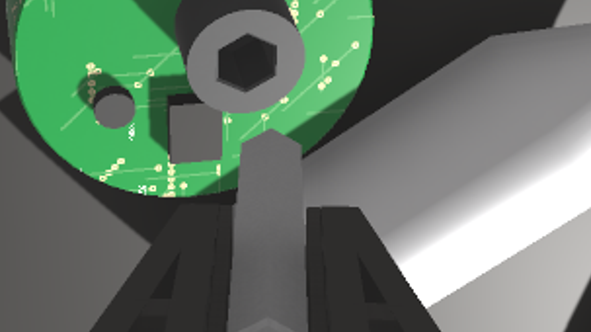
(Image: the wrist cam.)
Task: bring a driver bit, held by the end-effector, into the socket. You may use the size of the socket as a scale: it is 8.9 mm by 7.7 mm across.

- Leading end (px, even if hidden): (270, 158)
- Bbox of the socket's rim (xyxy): [218, 36, 274, 89]
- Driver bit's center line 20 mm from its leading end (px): (269, 223)
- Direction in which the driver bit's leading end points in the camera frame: [0.01, -0.39, 0.92]
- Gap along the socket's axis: 23.4 mm
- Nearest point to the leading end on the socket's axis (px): (282, 161)
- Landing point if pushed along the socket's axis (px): (236, 60)
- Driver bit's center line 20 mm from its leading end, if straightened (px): (306, 261)
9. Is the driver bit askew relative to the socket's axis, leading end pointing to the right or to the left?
Right
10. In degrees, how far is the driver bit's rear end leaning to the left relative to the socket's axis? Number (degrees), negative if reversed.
7
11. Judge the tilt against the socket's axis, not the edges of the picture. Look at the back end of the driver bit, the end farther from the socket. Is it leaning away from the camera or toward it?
Toward it
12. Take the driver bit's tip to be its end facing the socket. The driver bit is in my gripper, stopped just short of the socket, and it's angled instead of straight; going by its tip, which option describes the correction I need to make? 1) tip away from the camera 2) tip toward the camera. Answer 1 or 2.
2
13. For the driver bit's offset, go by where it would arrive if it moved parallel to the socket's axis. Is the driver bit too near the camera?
Yes
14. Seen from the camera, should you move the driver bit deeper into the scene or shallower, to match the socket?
Deeper
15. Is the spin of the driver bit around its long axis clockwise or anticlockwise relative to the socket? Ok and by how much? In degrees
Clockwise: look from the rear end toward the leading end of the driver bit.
0°
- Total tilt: 19°
